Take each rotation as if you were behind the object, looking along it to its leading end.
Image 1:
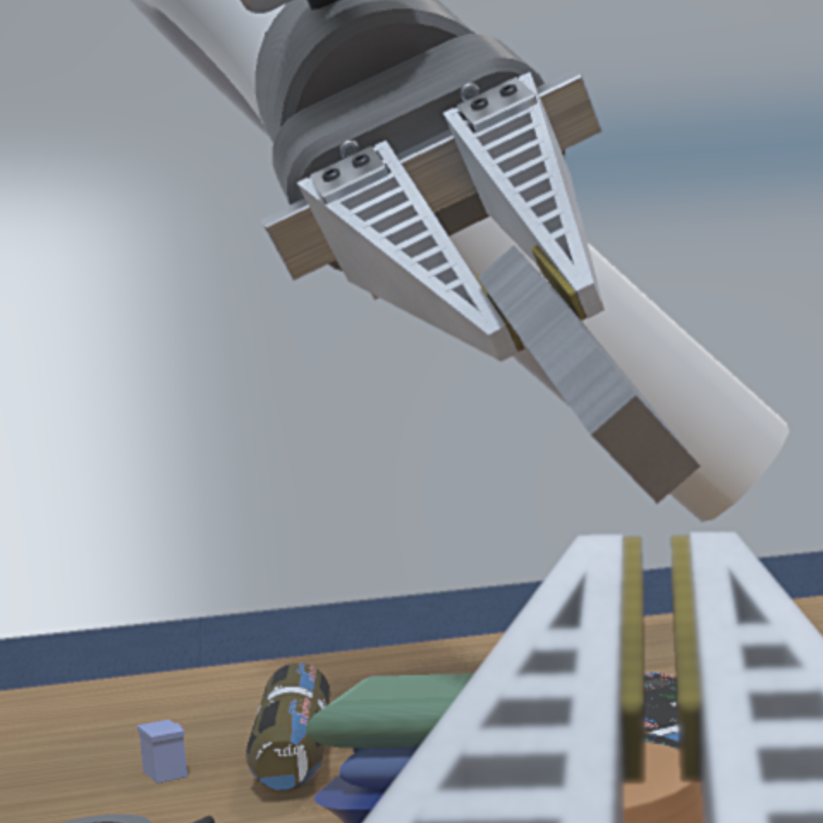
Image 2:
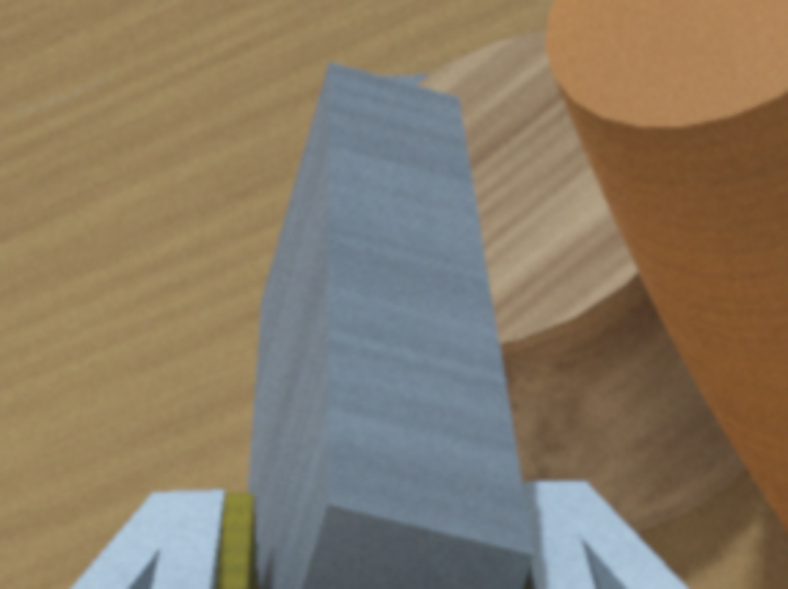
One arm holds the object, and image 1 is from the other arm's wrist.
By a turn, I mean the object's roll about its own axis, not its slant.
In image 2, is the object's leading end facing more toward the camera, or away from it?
away
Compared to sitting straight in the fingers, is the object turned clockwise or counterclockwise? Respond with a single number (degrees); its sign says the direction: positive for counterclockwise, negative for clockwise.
-17
